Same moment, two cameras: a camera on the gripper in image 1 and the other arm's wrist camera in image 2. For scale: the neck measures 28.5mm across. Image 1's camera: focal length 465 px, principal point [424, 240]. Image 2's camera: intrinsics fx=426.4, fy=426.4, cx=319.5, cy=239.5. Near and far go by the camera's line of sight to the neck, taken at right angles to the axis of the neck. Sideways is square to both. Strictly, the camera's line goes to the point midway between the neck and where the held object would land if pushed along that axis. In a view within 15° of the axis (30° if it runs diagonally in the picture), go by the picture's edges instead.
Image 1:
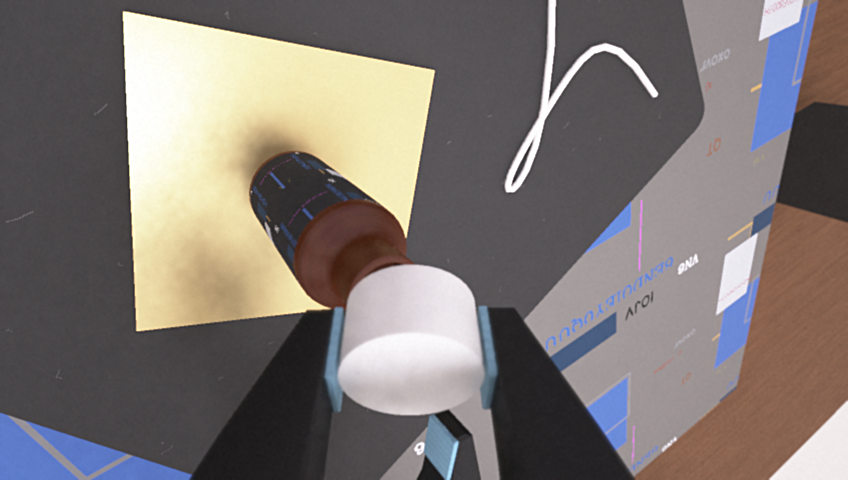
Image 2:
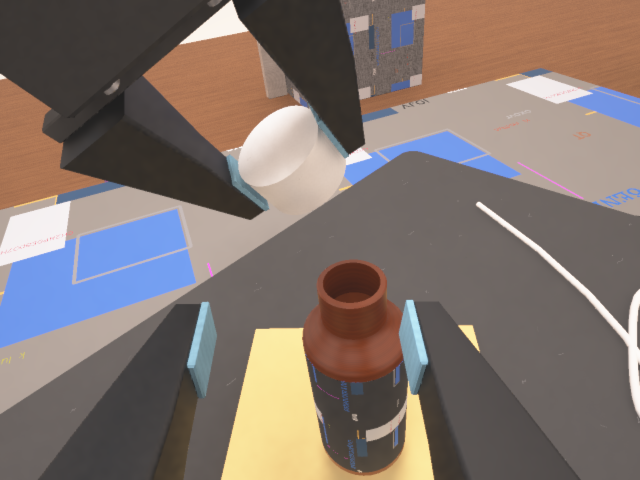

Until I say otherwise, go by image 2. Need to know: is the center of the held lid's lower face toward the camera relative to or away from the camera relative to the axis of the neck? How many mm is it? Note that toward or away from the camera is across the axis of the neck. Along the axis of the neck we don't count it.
Away, 18.4 mm
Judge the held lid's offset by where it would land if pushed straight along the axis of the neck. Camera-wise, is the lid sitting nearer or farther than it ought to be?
farther
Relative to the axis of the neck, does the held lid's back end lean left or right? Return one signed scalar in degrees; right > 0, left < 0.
-25
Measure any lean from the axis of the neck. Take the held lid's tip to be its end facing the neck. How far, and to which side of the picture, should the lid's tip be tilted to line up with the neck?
25° to the left
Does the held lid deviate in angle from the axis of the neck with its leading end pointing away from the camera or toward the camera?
Away
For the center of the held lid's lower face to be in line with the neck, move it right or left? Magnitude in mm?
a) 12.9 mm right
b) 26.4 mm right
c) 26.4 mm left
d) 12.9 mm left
a
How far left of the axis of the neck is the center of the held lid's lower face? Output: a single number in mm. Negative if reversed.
12.9
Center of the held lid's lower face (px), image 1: [411, 309]
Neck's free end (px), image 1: [386, 292]
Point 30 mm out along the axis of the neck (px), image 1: [429, 337]
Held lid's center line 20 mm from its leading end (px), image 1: [411, 376]
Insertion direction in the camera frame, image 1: [-0.50, -0.37, 0.78]
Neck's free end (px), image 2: [351, 281]
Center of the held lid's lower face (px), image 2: [307, 176]
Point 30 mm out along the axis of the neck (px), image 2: [346, 221]
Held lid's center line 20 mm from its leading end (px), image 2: [277, 145]
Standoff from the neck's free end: 39.6 mm
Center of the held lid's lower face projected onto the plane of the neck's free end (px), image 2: [317, 255]
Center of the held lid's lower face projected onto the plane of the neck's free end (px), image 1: [354, 250]
